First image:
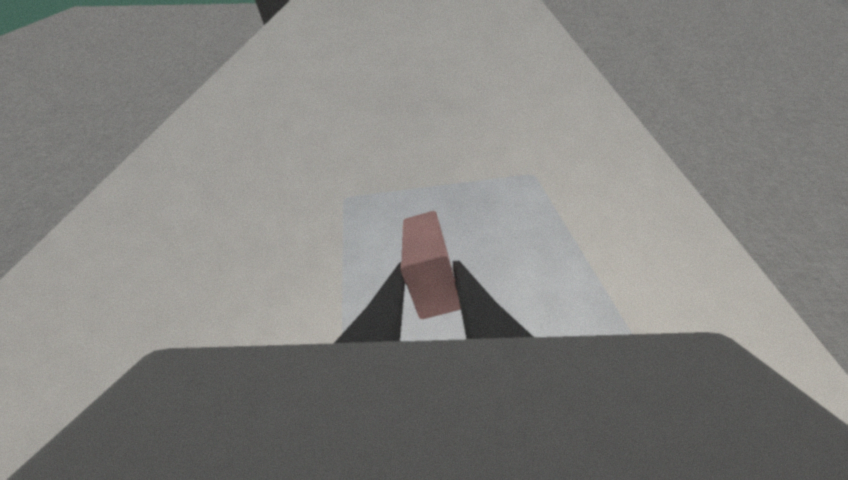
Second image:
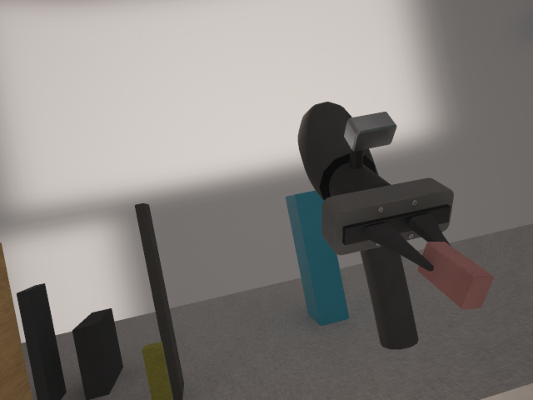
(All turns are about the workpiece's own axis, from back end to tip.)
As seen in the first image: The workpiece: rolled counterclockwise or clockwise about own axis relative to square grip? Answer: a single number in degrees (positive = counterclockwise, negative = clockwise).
+14
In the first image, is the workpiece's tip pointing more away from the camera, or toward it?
Away
